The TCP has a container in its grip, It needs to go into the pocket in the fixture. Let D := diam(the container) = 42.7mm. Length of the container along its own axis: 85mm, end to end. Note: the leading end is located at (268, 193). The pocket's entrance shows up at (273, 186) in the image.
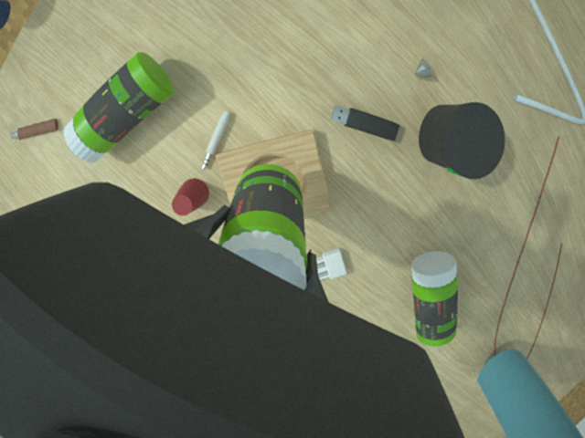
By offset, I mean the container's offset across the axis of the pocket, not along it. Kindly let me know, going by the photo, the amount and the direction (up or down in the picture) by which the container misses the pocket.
Up, 2.8 mm
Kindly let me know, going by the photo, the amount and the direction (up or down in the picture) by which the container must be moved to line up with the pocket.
Down, 2.8 mm
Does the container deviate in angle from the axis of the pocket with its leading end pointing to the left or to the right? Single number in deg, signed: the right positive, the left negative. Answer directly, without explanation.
1
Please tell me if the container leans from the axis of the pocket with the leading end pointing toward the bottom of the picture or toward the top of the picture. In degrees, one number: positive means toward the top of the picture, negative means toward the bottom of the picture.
13
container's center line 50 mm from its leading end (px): (263, 238)
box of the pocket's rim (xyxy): [243, 156, 303, 214]
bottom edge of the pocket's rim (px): (274, 214)
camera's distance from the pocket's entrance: 23.5 cm
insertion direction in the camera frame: [-0.03, -0.33, 0.94]
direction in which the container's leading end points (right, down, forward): [-0.01, -0.53, 0.85]
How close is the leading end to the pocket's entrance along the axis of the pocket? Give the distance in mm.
Can't tell exactly from nearly end-on: roughly 17 to 41 mm. A look from the side would settle it.
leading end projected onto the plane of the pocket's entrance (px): (270, 182)
